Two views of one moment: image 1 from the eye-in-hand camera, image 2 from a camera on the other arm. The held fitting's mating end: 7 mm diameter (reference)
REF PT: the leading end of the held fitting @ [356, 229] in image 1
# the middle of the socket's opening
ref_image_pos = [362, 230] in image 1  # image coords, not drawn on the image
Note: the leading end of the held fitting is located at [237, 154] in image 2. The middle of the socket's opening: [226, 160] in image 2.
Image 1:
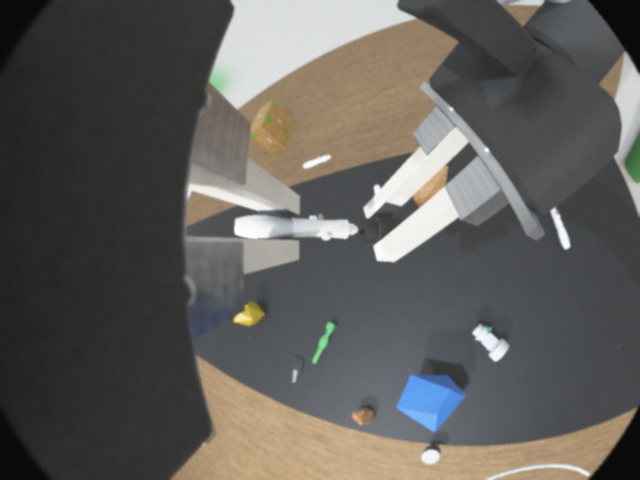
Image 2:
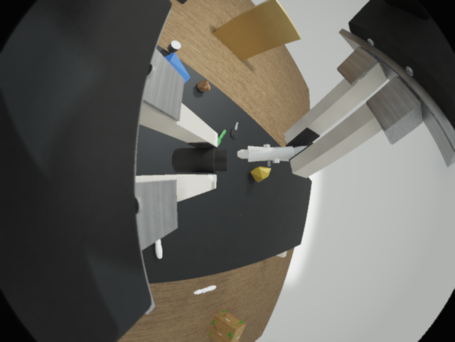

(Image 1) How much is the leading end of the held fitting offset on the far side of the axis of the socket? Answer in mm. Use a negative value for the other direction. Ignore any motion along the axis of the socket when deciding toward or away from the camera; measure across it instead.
-9

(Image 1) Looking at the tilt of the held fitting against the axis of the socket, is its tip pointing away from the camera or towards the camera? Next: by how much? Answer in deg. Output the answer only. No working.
Away, 3°

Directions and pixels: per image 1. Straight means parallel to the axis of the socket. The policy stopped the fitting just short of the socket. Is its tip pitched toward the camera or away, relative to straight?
Its tip is pitched away from the camera.
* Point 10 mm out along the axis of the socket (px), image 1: [349, 229]
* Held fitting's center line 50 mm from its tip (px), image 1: [281, 227]
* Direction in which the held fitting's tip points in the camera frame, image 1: [0.95, 0.01, 0.32]
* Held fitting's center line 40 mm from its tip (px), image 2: [287, 153]
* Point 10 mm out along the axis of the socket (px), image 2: [238, 160]
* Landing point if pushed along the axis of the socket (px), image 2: [226, 154]
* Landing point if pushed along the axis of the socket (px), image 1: [367, 229]

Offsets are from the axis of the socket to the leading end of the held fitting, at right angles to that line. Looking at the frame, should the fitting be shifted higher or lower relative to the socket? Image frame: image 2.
Lower

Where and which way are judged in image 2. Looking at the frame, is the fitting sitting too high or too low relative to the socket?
Too high
